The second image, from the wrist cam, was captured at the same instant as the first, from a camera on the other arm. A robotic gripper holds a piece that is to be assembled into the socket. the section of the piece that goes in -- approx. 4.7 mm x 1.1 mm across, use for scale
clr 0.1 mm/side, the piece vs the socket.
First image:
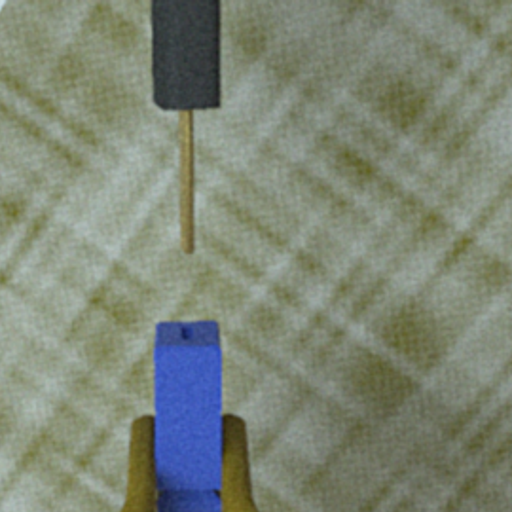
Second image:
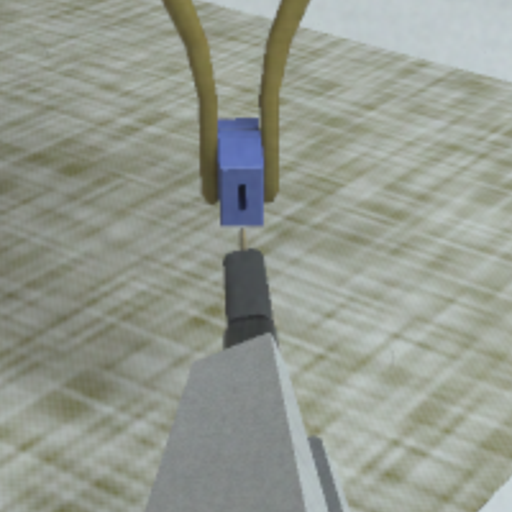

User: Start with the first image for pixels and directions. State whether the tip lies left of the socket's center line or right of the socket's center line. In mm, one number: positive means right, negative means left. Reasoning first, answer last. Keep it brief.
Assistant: Tip at (187, 249), socket at (187, 333)
Gap along the axis ≈ 8.4 mm
Pushed straight in, it lands at (187, 323)
Its miss has a component of 0.4 px right
Scale that way ≈ 9.03 px/mm
Offset = 0.4 / 9.03 = 0.0 mm
Final answer: 0.0
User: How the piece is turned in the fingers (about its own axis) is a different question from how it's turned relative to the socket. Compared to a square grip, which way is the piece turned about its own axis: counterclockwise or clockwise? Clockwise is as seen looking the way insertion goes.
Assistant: Clockwise
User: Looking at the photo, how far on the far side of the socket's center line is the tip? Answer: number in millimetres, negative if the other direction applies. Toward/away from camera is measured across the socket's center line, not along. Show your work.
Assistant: The first image: tip at (187, 249), socket at (187, 333)
The second image: tip at (243, 240), socket at (242, 197)
Let g be the gap along the axis, d the offset away from the first image's camera, and s the offset to the right in the first image
s ≈ 0.0 mm
In the first image it looks 9.1 mm out along the axis: 0.96 g + 0.27 d = 9.1
In the second image it looks 6.8 mm out along the axis: 0.4 g + 0.92 d - 0.06 s = 6.8
Solving: g = 8.4 mm, d = 3.7 mm
Final answer: 3.7
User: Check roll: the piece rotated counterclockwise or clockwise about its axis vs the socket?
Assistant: Counterclockwise
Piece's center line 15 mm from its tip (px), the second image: (247, 283)
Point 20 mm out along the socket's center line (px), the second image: (246, 250)
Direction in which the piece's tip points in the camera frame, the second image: [-0.03, -0.48, 0.88]
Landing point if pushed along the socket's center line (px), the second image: (242, 219)
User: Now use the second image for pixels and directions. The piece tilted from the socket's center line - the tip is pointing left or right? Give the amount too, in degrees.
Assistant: 0°
